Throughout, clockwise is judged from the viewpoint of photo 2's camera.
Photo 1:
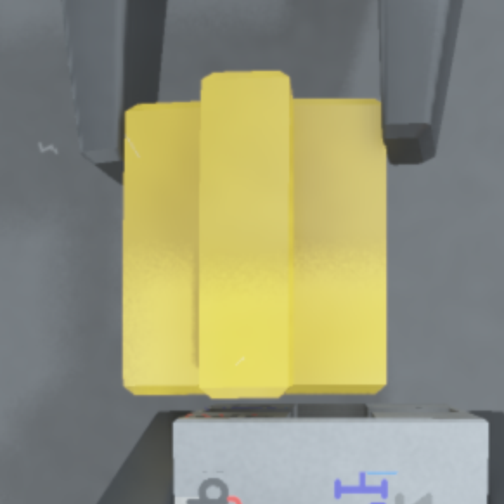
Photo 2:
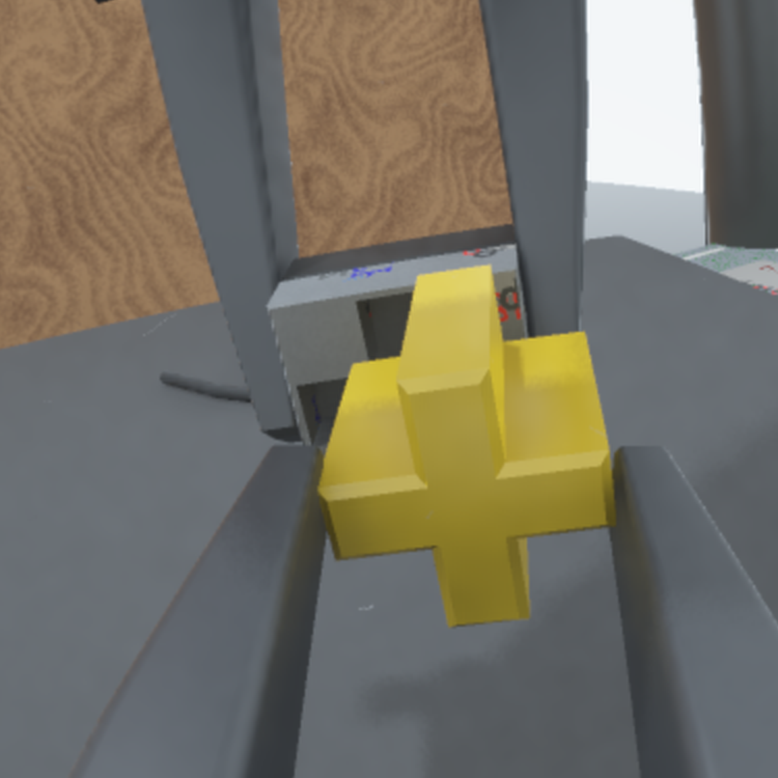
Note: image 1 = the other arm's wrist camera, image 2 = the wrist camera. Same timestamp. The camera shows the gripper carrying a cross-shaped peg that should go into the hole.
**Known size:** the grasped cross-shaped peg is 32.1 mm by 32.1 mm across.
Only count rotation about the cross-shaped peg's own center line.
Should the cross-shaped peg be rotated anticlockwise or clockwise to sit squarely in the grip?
clockwise
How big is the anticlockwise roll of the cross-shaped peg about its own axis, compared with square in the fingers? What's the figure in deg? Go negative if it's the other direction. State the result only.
9
